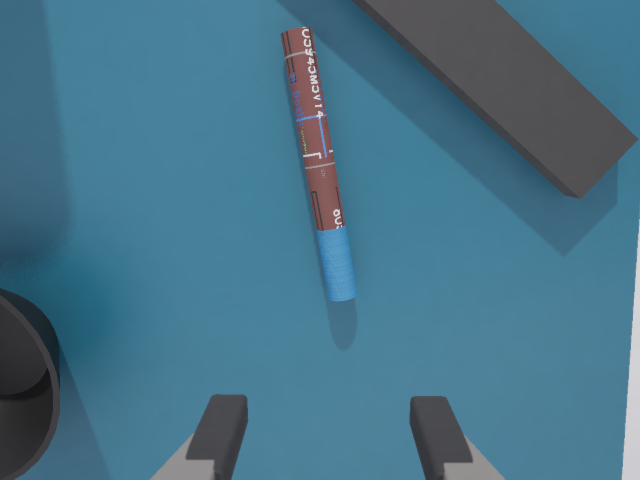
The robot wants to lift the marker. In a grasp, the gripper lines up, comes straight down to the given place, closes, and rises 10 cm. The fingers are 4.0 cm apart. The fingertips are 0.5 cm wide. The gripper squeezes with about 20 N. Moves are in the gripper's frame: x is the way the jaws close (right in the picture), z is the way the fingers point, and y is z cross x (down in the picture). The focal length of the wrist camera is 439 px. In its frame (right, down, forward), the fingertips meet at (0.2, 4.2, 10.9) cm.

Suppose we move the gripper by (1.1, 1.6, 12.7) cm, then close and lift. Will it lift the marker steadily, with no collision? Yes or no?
No
